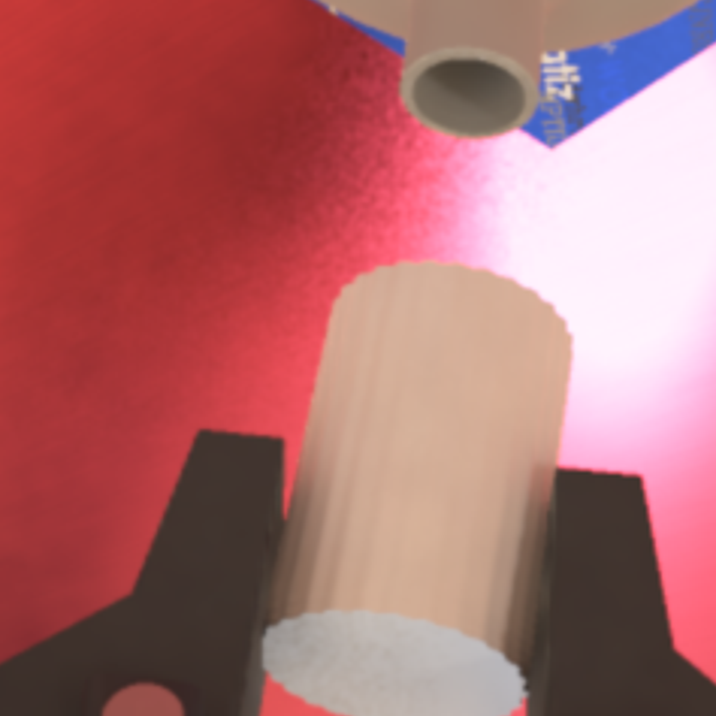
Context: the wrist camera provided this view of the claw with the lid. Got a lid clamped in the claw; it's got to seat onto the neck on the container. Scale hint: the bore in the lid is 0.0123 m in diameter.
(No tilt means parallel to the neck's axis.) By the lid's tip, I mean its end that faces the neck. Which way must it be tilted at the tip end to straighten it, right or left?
left
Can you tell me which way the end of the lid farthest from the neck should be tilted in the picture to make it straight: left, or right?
Right
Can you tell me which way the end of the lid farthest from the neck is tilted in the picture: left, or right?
Left
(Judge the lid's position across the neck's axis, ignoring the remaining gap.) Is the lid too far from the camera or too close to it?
Too far from the camera, by 5.6 mm.
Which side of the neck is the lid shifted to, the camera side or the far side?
The far side, 5.6 mm.
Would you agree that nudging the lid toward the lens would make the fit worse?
No
